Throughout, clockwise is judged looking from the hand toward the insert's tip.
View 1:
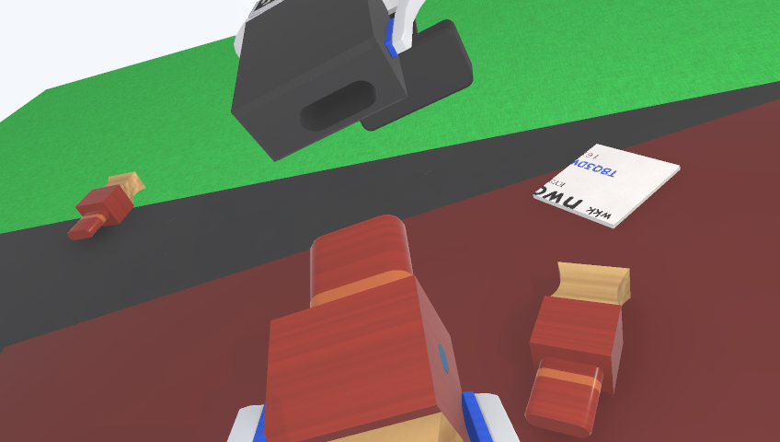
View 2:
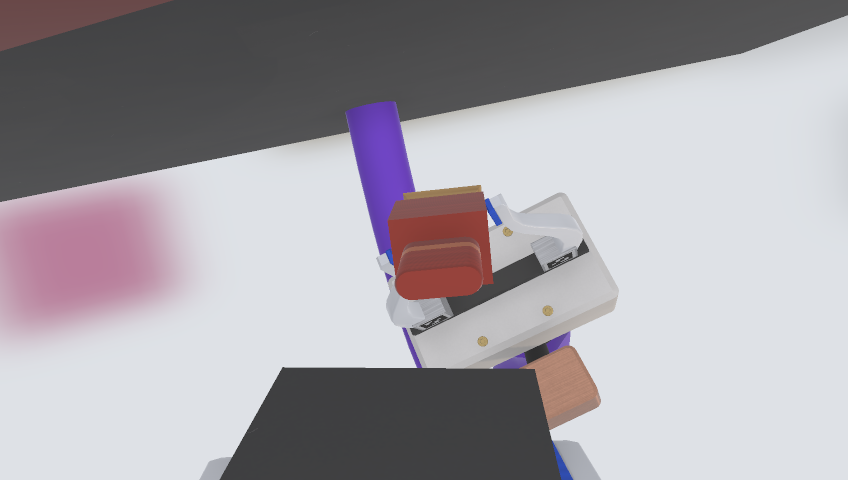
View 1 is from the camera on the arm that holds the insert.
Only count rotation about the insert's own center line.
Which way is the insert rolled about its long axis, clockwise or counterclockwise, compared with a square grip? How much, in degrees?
counterclockwise, 22°
